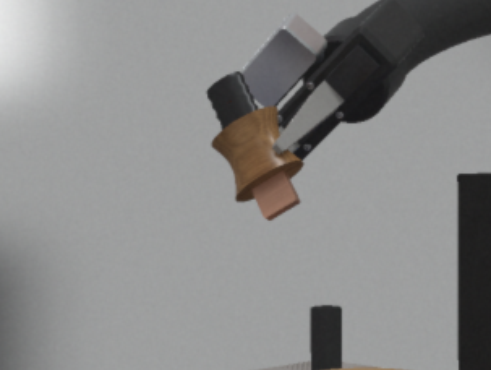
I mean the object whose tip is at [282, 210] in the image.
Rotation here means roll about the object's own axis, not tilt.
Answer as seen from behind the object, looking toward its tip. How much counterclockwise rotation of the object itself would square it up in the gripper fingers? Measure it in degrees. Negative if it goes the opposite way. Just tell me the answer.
-27
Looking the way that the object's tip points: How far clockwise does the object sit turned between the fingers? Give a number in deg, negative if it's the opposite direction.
-27
